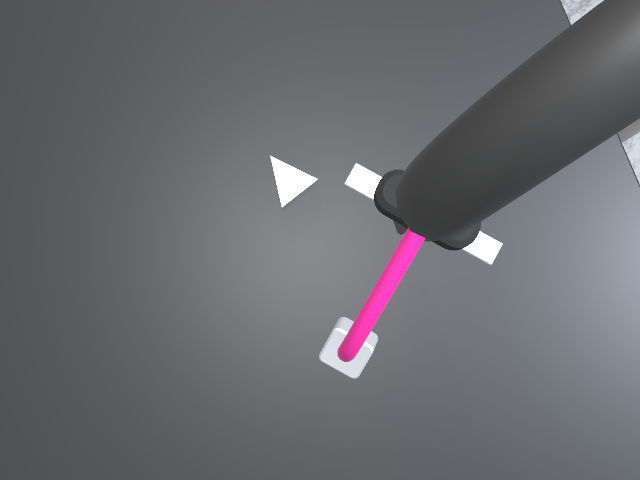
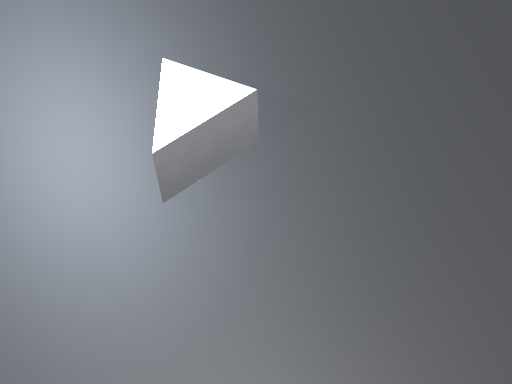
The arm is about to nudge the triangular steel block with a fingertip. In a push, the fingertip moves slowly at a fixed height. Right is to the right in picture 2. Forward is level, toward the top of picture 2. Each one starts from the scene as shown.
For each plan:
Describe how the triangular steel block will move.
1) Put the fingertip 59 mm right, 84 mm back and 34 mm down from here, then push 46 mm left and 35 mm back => It slides, and turns clockwise by about 60° (seen from above).
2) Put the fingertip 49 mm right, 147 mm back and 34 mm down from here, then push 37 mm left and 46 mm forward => It slides, and turns counterclockwise by about 55° (seen from above).
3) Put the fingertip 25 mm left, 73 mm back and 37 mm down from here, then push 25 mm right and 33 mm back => It slides, and turns clockwise by about 20° (seen from above).
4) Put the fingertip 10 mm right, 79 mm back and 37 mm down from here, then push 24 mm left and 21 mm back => It slides, and turns counterclockwise by about 50° (seen from above).
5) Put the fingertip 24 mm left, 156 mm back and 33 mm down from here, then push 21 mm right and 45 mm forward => It slides along with almost no turn.
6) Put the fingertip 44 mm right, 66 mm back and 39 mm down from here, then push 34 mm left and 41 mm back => It slides along with almost no turn.
